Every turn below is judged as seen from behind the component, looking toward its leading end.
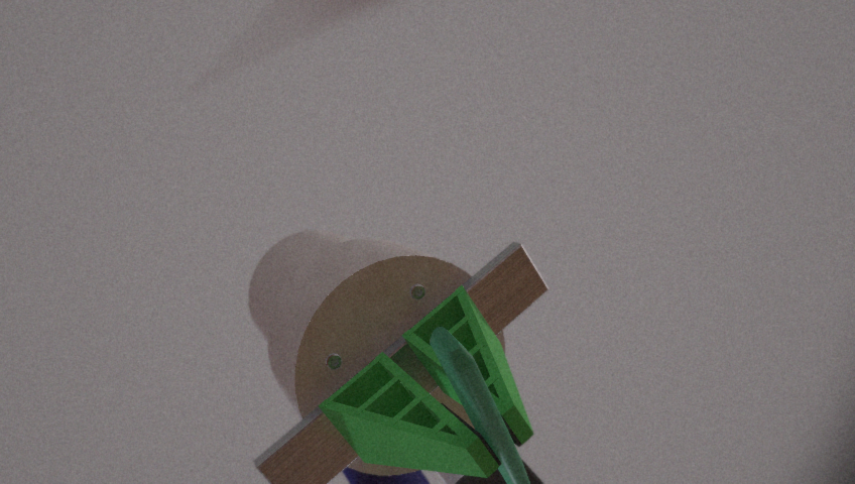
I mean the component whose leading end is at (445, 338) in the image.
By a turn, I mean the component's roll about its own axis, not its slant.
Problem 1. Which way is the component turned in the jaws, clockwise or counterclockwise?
Counterclockwise
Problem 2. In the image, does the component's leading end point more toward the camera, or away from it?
Toward
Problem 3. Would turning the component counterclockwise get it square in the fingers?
No
